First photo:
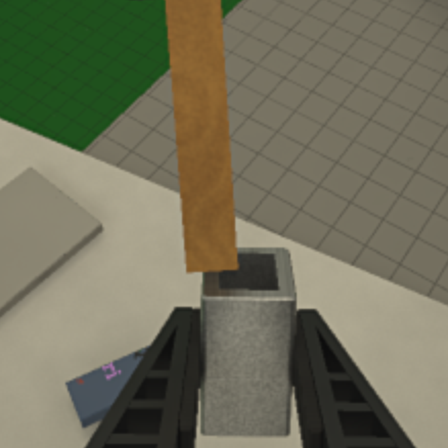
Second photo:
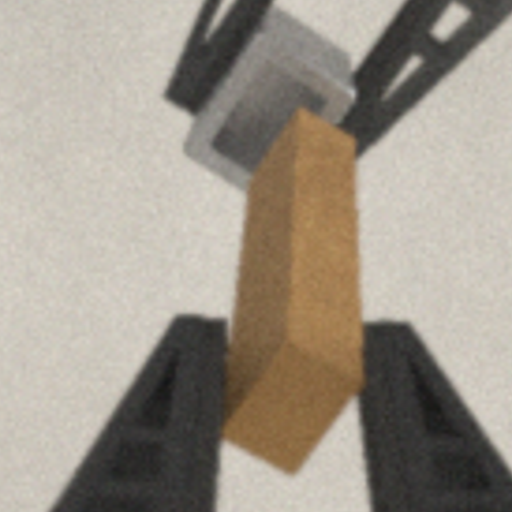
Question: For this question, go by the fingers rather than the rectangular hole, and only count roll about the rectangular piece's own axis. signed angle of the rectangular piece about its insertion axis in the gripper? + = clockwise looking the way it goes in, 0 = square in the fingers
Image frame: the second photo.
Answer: +30°

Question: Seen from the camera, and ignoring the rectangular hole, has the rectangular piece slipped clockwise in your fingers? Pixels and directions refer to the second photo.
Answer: Yes

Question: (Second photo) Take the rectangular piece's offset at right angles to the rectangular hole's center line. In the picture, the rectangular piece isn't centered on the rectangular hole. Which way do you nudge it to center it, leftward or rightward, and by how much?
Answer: Leftward, 4.5 mm

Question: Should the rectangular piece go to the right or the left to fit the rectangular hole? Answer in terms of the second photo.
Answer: It should go to the left.

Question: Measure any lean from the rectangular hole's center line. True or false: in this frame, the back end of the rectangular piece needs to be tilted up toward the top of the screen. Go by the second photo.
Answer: True

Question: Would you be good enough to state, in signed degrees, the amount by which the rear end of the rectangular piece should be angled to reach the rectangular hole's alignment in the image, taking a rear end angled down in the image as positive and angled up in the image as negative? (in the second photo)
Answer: -9°

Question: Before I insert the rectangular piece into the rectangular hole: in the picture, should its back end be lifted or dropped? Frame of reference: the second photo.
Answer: Lifted

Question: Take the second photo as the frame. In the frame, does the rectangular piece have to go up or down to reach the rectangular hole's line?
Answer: It has to go up in the frame.
